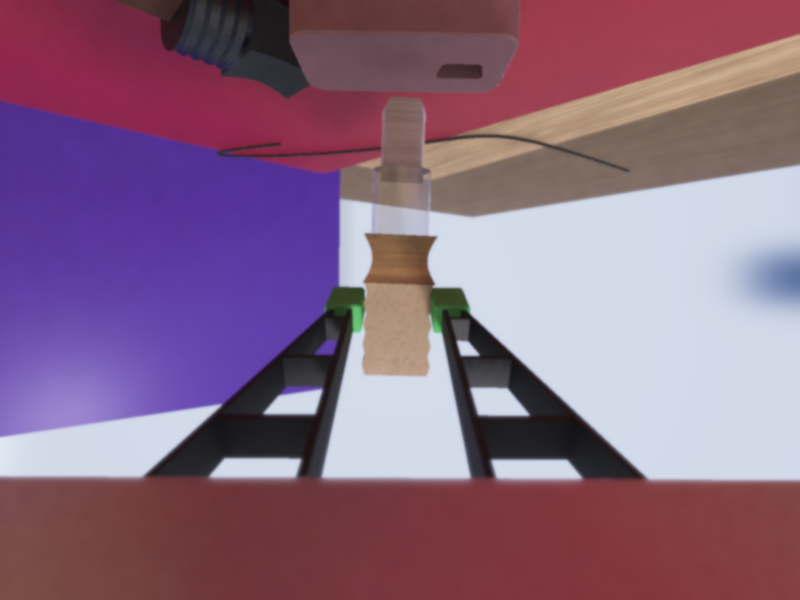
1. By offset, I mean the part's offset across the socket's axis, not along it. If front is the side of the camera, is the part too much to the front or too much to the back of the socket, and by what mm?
Too much to the front, 3.6 mm.

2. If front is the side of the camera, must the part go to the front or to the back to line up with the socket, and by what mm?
To the back, 3.6 mm.

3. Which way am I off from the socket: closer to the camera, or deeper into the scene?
Closer to the camera.

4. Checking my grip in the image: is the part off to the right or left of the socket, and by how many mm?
Left, 17.3 mm

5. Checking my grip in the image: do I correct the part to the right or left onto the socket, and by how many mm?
Right, 17.3 mm
